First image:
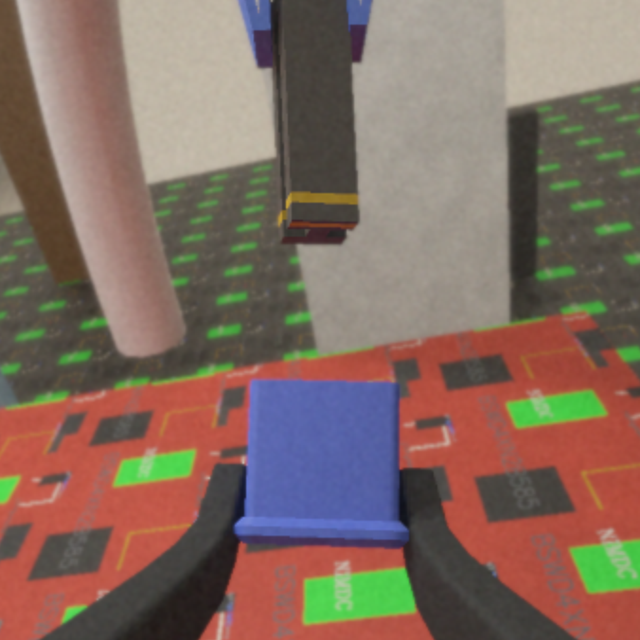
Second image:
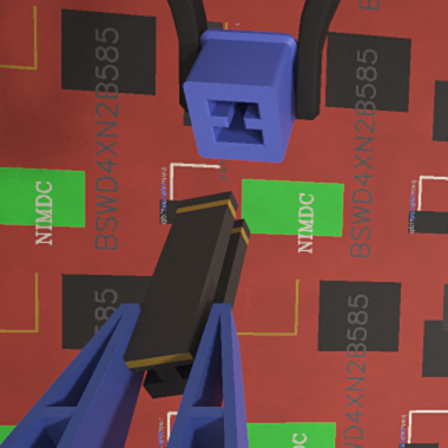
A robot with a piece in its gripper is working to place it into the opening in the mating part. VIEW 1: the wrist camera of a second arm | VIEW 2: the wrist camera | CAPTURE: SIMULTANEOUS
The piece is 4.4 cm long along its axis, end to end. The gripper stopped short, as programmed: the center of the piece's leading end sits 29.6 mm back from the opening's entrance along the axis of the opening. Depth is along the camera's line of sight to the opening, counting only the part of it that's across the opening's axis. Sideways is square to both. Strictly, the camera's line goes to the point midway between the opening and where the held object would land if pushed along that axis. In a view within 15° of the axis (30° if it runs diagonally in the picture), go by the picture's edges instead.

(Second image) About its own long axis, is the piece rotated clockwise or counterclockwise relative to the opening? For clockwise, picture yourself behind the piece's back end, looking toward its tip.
Counterclockwise
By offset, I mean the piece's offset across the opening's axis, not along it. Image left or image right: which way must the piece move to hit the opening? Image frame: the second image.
Image left
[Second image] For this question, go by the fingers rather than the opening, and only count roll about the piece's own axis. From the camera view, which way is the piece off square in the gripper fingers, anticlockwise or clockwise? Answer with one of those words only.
anticlockwise
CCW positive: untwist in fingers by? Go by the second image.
-12°
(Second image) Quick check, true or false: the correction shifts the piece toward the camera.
True
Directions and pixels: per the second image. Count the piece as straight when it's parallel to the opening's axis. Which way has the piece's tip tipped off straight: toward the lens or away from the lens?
Away from the lens, by 6°.
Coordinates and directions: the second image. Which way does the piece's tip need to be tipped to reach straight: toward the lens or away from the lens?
Toward the lens, by 6°.
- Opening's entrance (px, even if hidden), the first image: (324, 395)
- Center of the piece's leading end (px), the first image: (317, 233)
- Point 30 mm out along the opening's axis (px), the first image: (329, 221)
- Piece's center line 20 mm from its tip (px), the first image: (312, 122)
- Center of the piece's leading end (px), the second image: (216, 216)
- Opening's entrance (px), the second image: (235, 124)
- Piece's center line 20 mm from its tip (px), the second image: (197, 278)
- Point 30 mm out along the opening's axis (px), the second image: (204, 204)
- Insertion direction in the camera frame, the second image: [0.07, -0.74, 0.67]
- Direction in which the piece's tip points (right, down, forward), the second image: [0.00, -0.68, 0.73]
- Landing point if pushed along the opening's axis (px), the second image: (245, 136)
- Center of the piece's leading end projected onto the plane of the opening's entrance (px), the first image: (313, 399)
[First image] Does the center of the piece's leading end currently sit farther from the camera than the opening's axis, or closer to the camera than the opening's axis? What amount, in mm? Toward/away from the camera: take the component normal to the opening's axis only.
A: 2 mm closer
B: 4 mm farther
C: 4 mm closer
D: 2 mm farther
B
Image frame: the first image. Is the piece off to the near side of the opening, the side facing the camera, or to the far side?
far
